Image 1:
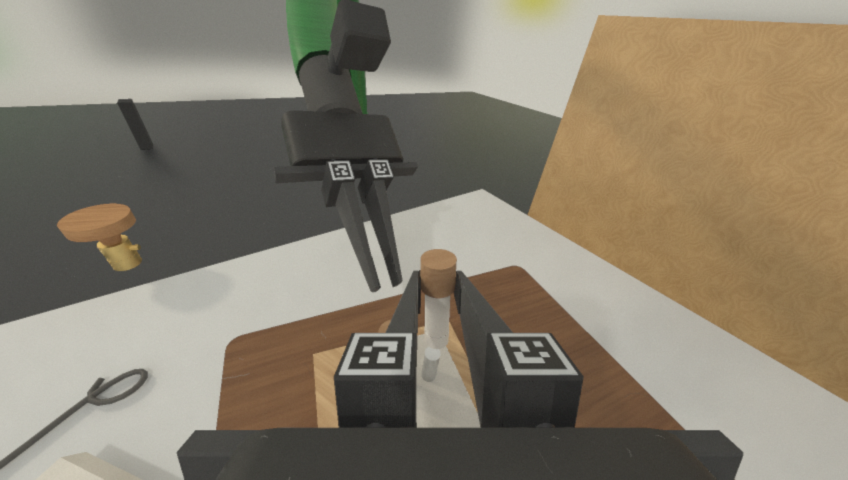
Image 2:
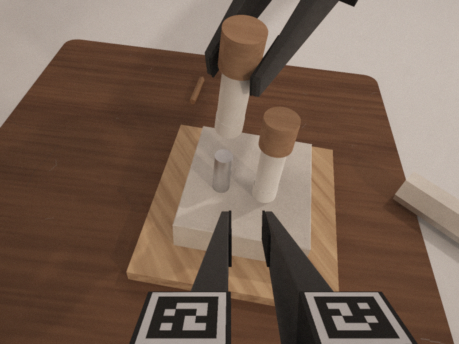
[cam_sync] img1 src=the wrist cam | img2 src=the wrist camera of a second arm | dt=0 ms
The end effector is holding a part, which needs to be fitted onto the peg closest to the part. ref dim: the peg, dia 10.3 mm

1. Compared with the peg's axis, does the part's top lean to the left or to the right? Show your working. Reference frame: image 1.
Lower end at x=436, y=339
50 mm back along its center line: x=438, y=272
If it were straight, that would be at x=448, y=279
The difference has a component of 11.1 px to the left
At about 1.99 px/mm, that's 11.1 / 1.99 = 5.6 mm
Its top leans asin(5.6 / 50) = 6° that way, so its lower end points to the right
Answer: left
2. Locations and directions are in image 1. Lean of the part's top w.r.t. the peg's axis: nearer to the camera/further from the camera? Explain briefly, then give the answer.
Lower end at x=436, y=339
50 mm back along its center line: x=438, y=272
If it were straight, that would be at x=448, y=279
The difference has a component of 5.6 px further from the camera
At about 1.36 px/mm, that's 5.6 / 1.36 = 4.1 mm
Its top leans asin(4.1 / 50) = 5° that way, so its lower end points nearer to the camera
Answer: further
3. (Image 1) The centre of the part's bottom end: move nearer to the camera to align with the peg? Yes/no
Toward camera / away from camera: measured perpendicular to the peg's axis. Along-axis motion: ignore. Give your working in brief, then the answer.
Image 1: lower end at x=436, y=339, peg at x=432, y=353
Image 2: lower end at x=228, y=127, peg at x=224, y=155
Let g be the gap along the axis, d the offset away from image 1's camera, and s the offset to the right in image 1
s ≈ 0.8 mm
In image 1 it looks 7.9 mm out along the axis: 0.54 g + 0.84 d = 7.9
In image 2 it looks 14.6 mm out along the axis: 0.69 g - 0.58 d + 0.43 s = 14.6
Solving: g = 18.5 mm, d = -2.5 mm
Answer: no
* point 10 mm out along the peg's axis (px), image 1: x=434, y=344
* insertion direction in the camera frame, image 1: [-0.09, 0.80, 0.59]
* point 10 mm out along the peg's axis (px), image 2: x=225, y=142
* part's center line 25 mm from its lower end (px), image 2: x=234, y=92
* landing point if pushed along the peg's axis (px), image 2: x=225, y=152
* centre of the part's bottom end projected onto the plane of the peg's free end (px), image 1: x=433, y=356
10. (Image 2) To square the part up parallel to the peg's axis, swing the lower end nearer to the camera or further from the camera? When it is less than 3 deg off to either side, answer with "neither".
nearer
